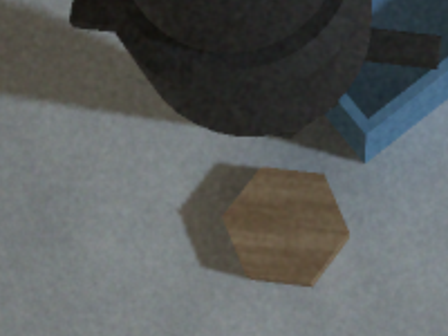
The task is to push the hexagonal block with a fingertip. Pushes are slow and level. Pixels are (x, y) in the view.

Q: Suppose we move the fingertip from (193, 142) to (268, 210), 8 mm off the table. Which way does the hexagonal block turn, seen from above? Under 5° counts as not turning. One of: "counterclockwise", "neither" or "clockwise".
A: neither
